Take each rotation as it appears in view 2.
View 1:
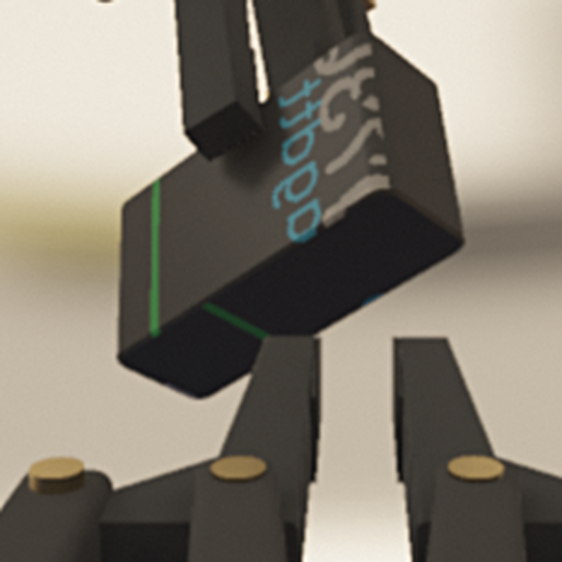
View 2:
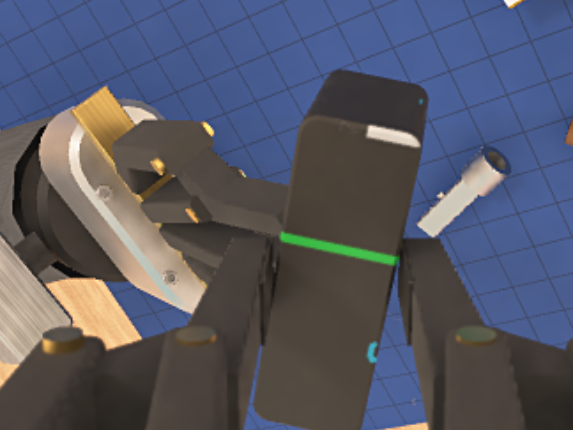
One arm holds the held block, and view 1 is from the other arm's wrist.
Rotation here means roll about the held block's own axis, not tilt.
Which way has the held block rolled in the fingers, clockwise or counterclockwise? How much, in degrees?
clockwise, 10°
